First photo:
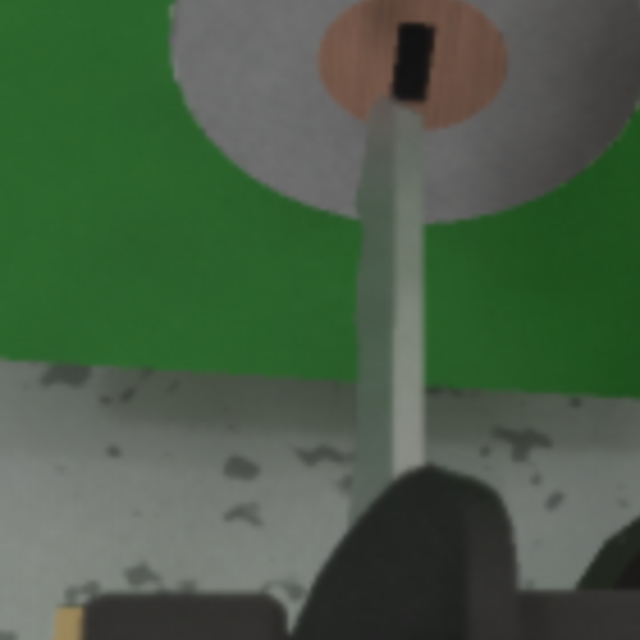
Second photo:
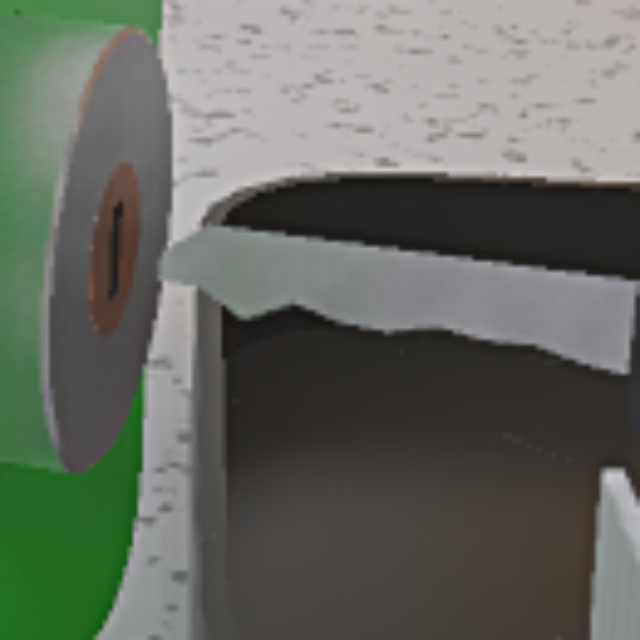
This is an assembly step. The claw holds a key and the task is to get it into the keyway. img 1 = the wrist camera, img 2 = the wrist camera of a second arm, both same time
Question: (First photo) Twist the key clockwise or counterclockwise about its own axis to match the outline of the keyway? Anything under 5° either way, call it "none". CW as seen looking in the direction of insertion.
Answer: Counterclockwise
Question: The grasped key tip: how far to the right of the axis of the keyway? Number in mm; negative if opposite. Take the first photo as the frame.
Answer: -2
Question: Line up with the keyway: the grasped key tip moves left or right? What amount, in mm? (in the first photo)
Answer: 2 mm right
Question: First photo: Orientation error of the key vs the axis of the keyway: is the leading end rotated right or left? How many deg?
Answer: 0°
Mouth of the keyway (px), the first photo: (412, 63)
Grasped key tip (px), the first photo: (387, 107)
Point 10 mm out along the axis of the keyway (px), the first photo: (412, 178)
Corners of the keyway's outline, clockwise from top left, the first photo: (399, 21), (436, 24), (426, 102), (389, 100)
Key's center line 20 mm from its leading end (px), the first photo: (384, 355)
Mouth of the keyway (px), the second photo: (115, 249)
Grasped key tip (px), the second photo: (163, 265)
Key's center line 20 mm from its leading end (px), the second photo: (451, 305)
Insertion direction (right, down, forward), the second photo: [-0.95, -0.09, 0.31]
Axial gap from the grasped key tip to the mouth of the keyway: 4 mm
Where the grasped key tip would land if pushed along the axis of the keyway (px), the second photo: (108, 258)
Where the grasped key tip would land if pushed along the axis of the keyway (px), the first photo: (388, 63)
